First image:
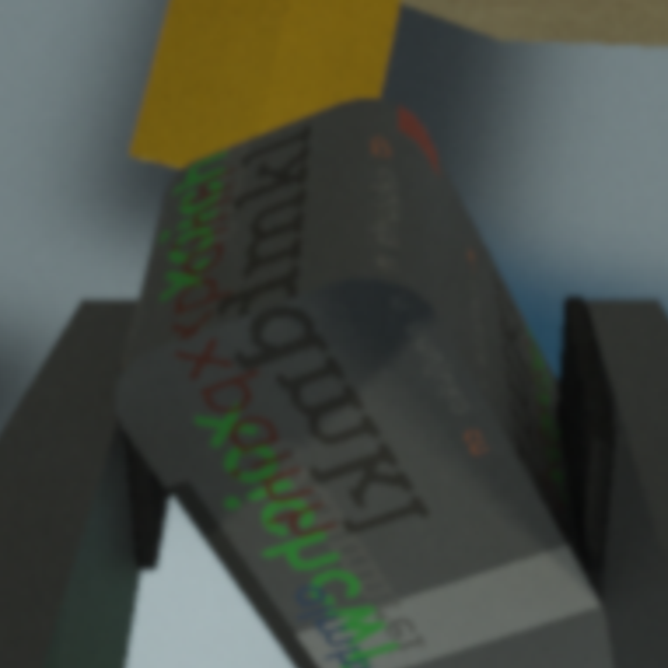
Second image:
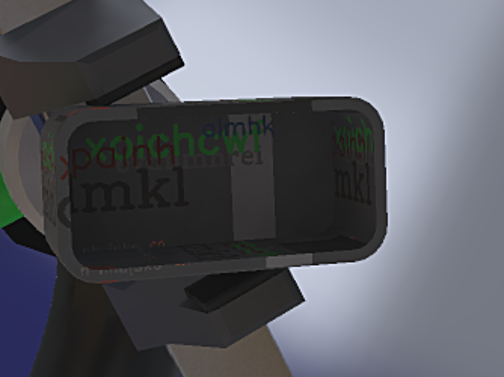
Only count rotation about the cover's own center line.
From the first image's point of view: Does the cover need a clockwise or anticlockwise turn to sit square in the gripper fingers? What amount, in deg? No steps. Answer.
25° clockwise

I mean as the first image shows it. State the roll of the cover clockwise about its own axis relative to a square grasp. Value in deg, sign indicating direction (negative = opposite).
-25

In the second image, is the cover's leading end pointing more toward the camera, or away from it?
Toward
